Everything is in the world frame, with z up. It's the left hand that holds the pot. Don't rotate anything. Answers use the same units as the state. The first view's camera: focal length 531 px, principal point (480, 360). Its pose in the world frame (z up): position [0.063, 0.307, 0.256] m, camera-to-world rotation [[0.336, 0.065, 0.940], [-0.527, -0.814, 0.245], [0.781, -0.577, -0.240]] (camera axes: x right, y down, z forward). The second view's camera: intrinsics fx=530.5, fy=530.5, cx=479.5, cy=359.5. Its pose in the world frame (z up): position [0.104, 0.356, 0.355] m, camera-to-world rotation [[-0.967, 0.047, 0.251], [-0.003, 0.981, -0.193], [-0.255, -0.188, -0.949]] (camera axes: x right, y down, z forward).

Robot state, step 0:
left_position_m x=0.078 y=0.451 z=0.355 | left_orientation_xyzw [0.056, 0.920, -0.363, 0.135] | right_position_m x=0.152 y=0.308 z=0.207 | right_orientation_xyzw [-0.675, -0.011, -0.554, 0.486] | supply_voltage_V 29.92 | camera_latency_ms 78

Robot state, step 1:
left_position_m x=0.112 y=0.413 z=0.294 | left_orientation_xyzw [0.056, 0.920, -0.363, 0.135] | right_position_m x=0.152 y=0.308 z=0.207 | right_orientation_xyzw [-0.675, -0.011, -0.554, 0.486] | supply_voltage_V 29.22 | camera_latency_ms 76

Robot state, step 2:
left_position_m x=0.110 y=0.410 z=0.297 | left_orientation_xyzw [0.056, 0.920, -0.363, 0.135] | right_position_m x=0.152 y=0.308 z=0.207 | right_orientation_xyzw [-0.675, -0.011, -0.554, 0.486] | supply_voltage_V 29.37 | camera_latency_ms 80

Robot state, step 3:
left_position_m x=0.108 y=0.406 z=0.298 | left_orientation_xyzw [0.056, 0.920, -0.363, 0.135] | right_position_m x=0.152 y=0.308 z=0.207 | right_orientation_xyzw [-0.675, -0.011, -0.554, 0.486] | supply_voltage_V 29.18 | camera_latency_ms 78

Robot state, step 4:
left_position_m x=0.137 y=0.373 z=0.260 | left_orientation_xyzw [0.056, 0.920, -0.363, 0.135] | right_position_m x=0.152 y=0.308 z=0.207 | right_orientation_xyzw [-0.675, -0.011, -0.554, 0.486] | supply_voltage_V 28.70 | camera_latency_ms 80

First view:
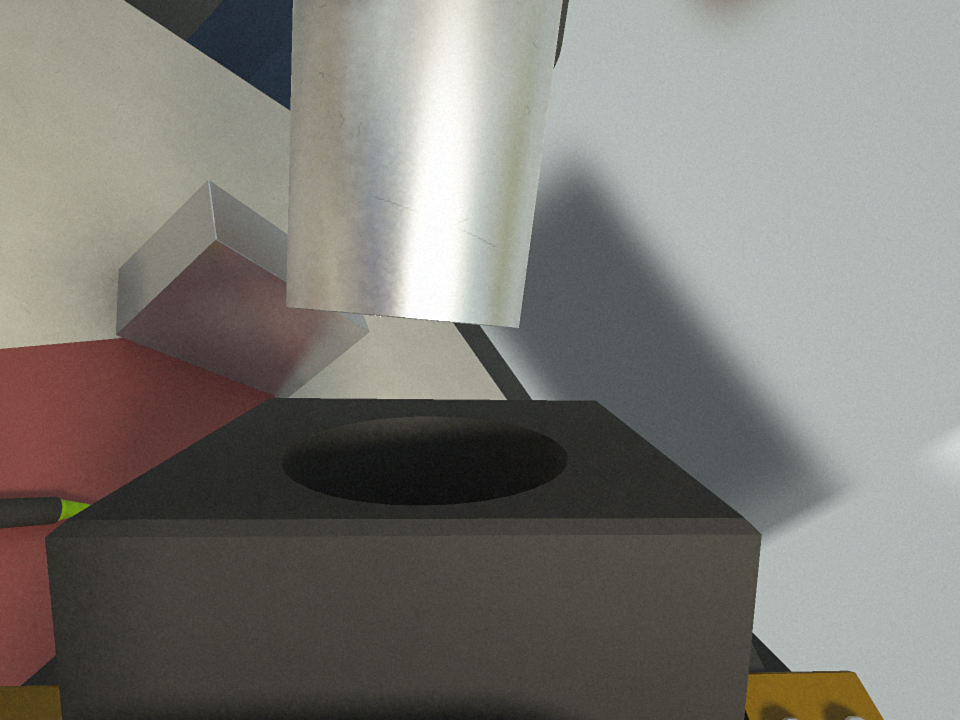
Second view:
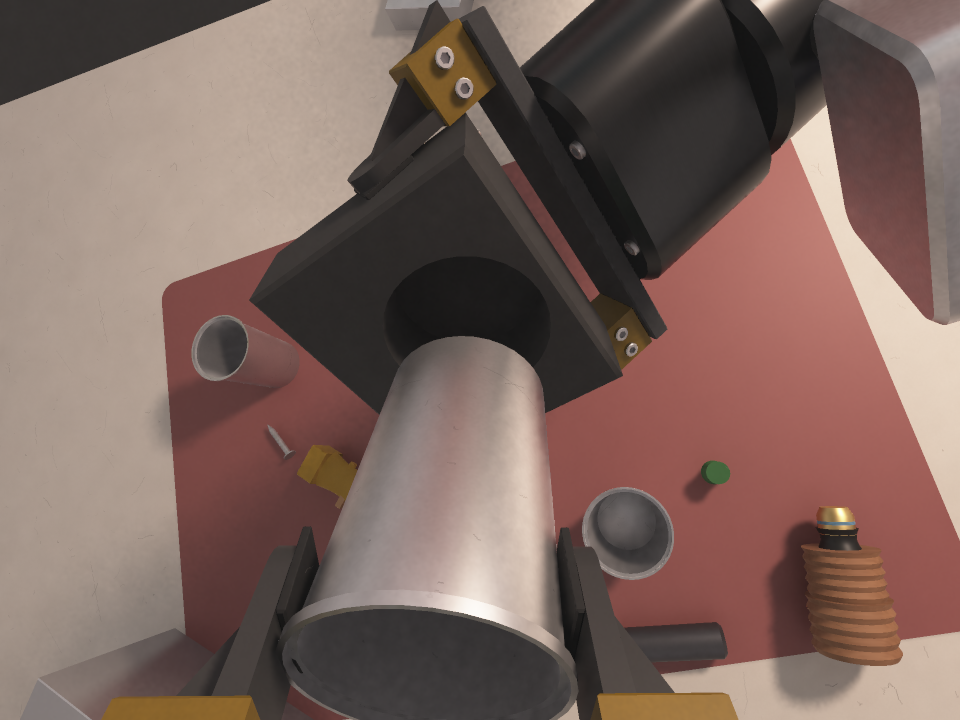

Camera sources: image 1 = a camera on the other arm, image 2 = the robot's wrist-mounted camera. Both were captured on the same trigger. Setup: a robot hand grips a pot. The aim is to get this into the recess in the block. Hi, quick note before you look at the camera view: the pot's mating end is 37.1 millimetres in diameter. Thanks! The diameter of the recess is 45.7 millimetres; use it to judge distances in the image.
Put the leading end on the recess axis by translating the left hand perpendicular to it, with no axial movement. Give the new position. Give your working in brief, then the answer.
Now at x=0.137 y=0.373 z=0.260
Move by x=-0.001 y=-0.003 z=0.003
x: 0.137 - 0.001 = 0.136
y: 0.373 - 0.003 = 0.370
z: 0.260 + 0.003 = 0.263
=> x=0.136 y=0.370 z=0.263
